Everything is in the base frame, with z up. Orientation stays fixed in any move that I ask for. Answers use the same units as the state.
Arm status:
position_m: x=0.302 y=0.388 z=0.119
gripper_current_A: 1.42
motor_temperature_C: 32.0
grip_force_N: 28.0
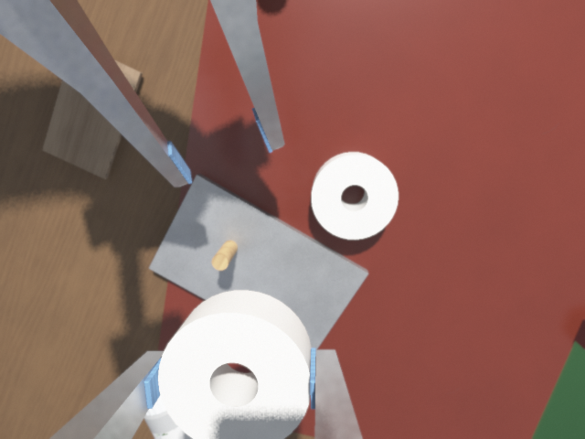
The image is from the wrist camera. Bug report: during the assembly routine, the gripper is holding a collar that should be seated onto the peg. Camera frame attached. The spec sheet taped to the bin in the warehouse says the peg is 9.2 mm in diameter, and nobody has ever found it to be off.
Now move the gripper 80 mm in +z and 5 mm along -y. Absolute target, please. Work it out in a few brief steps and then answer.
Now at x=0.302 y=0.388 z=0.119
Move by x=0.000 y=-0.005 z=0.080
x: 0.302 + 0.000 = 0.302
y: 0.388 - 0.005 = 0.383
z: 0.119 + 0.080 = 0.199
Final answer: x=0.302 y=0.383 z=0.199
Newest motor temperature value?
32.0 C
